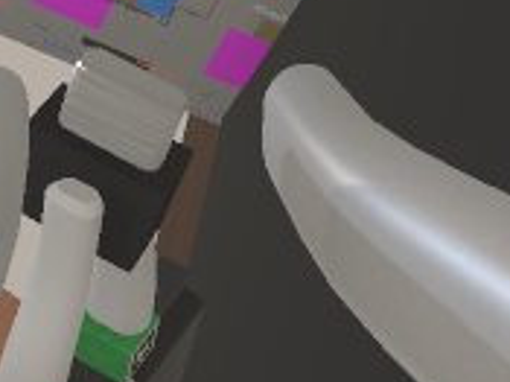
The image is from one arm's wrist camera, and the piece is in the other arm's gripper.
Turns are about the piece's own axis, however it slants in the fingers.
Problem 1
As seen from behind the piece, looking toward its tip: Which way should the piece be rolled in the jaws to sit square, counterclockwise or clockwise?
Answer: counterclockwise
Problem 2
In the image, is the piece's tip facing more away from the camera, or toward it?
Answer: toward
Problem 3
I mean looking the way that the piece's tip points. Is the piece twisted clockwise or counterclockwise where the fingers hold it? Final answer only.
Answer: clockwise
